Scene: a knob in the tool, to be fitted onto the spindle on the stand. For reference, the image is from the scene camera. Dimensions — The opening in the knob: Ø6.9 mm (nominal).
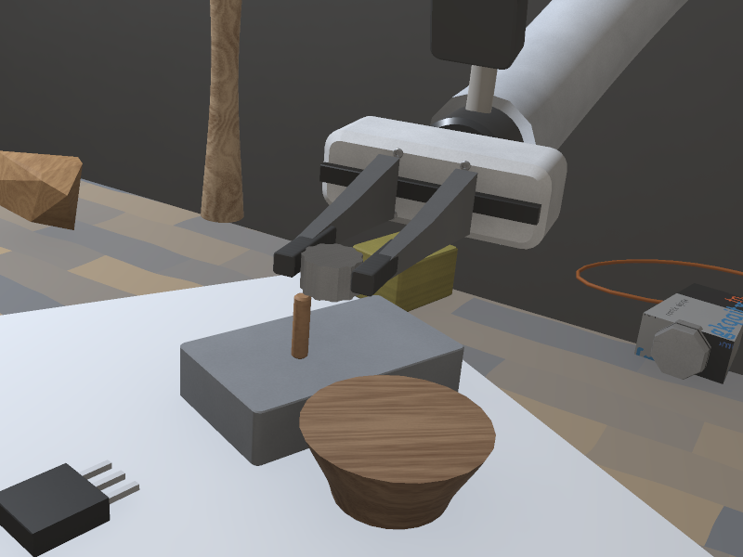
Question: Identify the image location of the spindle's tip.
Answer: (302, 295)

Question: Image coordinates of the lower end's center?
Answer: (330, 288)

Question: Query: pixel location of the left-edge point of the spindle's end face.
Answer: (296, 294)

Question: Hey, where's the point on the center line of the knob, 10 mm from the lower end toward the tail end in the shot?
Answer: (332, 264)

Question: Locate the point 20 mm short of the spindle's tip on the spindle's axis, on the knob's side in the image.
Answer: (305, 246)

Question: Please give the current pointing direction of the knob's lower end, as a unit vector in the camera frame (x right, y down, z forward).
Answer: [-0.08, 0.91, 0.42]

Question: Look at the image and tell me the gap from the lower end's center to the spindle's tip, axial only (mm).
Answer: 1.5 mm

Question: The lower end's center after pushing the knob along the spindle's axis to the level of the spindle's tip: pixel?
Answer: (330, 292)

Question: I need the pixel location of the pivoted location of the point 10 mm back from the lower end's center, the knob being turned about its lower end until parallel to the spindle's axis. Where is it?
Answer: (332, 264)

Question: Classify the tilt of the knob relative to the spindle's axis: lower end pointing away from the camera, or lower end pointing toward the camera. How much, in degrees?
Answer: Away, 1°

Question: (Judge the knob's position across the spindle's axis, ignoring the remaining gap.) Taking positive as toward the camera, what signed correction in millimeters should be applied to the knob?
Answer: +4.5 mm

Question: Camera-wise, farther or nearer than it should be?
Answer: Farther

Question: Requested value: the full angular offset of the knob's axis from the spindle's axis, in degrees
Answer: 1°
